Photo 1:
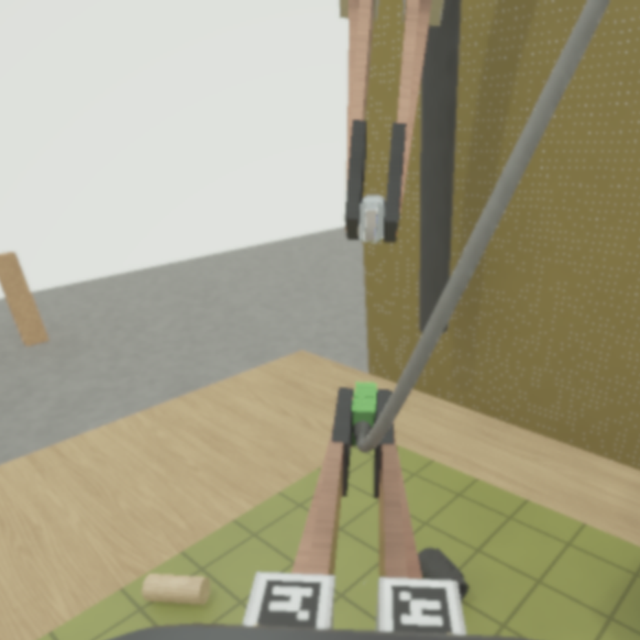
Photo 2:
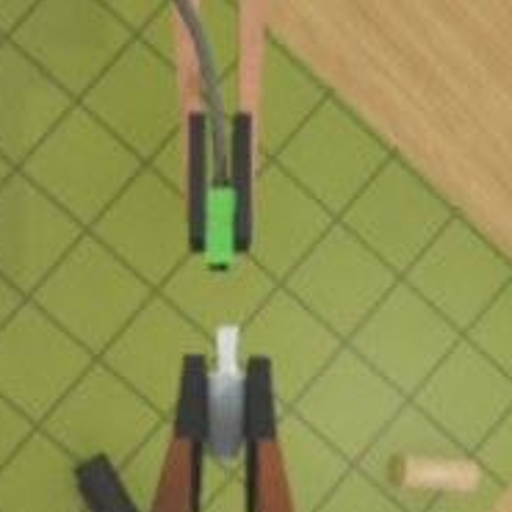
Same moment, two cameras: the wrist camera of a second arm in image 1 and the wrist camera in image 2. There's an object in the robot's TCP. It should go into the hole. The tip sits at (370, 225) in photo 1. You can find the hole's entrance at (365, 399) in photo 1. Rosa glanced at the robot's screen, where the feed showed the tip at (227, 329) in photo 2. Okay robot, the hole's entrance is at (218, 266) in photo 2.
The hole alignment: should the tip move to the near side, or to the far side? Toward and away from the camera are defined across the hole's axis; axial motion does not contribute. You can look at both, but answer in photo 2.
far side
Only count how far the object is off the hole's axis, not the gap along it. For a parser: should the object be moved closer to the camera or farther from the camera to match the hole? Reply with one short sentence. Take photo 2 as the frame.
It should be moved farther from the camera.
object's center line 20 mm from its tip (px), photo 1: (372, 218)
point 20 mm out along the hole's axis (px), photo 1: (368, 379)
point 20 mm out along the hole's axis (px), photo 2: (216, 326)
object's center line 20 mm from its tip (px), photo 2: (225, 407)
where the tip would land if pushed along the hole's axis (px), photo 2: (230, 217)
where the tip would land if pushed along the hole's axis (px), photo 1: (367, 239)
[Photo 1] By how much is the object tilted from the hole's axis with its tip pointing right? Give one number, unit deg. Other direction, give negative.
0
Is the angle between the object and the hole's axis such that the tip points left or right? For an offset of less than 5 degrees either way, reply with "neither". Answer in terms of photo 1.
neither
